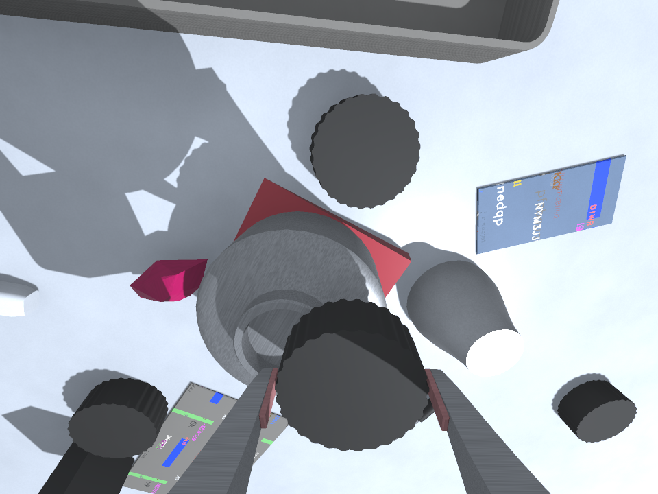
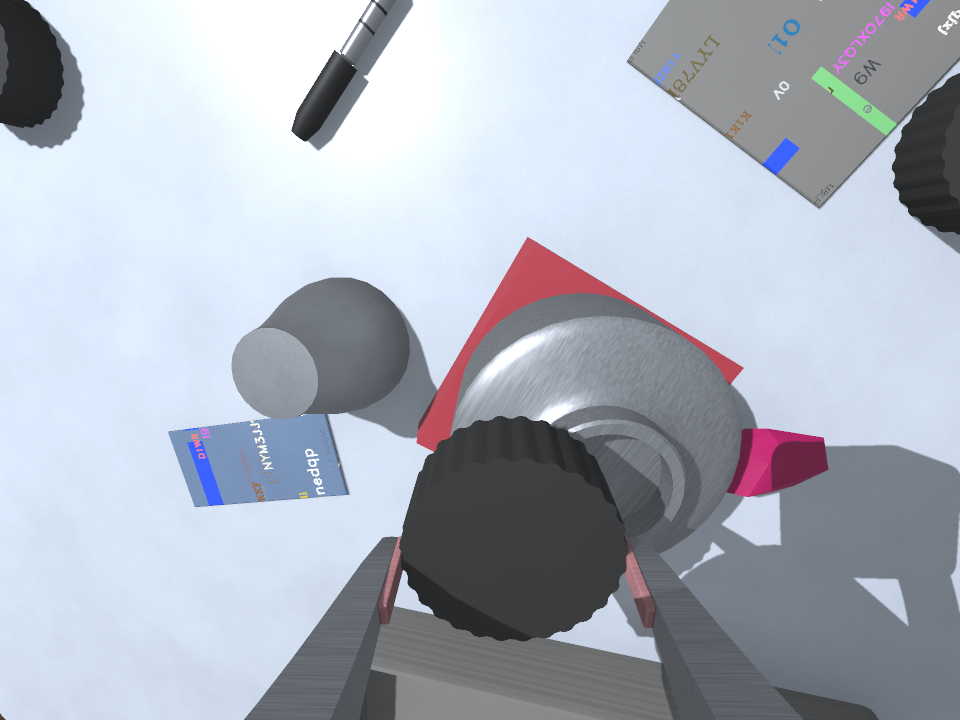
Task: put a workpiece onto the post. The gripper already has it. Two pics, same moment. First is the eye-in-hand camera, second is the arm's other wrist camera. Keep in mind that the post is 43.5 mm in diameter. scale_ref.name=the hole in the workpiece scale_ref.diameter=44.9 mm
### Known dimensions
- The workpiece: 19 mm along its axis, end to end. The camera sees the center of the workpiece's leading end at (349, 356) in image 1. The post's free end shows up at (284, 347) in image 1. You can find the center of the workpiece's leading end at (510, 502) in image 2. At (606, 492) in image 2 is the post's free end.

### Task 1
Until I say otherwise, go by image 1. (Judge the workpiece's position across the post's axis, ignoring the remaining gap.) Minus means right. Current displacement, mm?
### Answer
-26.3 mm
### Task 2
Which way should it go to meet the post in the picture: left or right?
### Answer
Left
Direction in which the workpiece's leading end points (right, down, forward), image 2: [0.03, -0.32, 0.95]
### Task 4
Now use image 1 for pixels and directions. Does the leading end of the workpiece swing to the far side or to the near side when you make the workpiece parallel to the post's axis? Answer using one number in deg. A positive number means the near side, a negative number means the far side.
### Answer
0
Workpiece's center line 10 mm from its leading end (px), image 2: (511, 528)
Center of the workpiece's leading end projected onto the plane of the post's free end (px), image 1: (349, 348)
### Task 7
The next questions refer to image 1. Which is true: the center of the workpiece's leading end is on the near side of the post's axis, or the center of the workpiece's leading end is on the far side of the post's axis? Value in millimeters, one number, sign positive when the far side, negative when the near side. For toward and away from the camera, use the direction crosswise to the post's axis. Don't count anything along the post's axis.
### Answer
-3.1
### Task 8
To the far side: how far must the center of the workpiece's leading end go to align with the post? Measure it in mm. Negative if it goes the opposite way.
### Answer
+3.1
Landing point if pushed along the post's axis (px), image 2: (509, 491)
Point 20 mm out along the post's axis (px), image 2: (627, 545)
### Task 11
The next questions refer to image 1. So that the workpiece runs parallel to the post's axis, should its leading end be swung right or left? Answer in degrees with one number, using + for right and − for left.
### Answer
0
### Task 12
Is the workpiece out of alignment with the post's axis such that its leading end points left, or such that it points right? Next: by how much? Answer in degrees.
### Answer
0°
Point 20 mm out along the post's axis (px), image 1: (274, 384)
